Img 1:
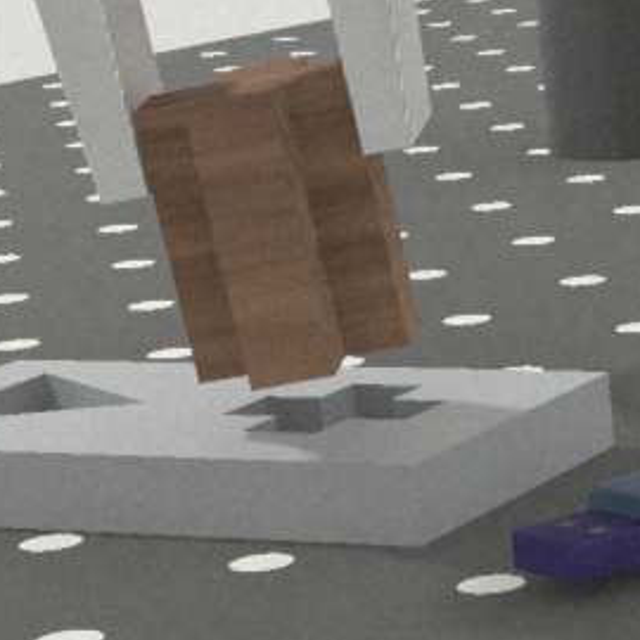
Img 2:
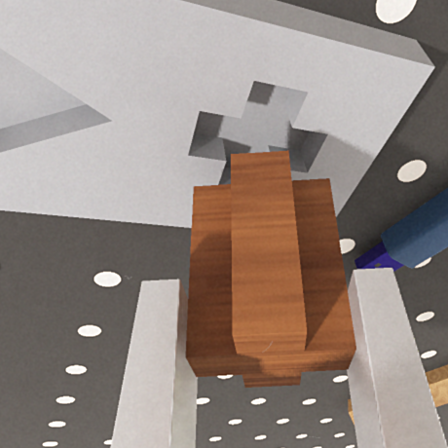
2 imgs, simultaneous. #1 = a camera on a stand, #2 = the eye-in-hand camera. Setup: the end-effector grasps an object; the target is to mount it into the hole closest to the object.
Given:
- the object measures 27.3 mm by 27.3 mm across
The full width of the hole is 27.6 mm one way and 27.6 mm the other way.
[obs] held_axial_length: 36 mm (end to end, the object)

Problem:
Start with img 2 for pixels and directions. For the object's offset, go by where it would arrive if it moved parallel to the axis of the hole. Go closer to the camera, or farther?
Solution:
Closer.
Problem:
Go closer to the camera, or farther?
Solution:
Closer.
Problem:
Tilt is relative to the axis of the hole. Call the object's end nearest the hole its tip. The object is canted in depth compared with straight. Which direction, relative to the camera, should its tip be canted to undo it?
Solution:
Away from the camera
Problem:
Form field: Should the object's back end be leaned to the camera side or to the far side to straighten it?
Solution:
The back end should be leaned 4° to the camera side.
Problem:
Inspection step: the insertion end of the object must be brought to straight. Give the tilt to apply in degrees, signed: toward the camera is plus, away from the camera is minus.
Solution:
-4°
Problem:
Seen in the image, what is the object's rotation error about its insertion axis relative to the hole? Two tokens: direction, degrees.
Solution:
anticlockwise 21
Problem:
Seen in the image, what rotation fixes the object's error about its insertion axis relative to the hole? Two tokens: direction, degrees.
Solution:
clockwise 21
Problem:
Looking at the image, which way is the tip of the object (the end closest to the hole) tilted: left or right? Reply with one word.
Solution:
right
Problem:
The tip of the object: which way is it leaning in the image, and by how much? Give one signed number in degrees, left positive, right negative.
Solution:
-8°
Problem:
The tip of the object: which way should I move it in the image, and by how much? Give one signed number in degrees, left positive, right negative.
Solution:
8°
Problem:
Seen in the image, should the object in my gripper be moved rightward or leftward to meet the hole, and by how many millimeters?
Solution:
Rightward, 2 mm
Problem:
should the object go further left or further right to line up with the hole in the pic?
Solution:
further right
